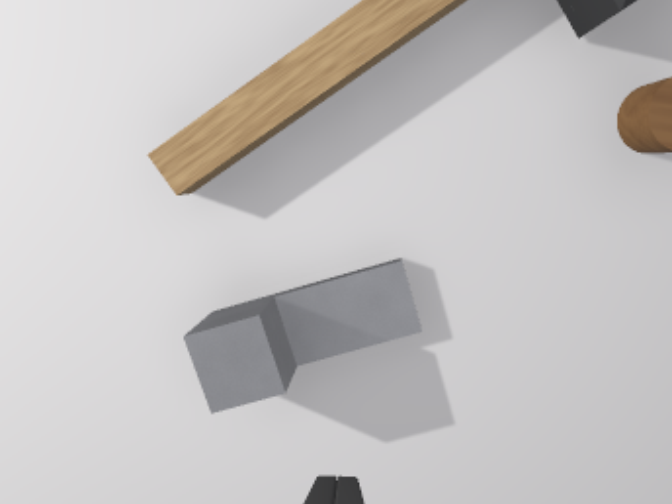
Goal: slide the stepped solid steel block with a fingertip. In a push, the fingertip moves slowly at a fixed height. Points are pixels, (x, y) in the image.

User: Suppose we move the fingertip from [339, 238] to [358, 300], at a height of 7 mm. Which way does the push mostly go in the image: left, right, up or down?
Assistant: down

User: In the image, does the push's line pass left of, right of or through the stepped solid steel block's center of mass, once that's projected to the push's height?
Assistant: Right of it

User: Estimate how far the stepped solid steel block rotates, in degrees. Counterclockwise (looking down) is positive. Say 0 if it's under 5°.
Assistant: -17
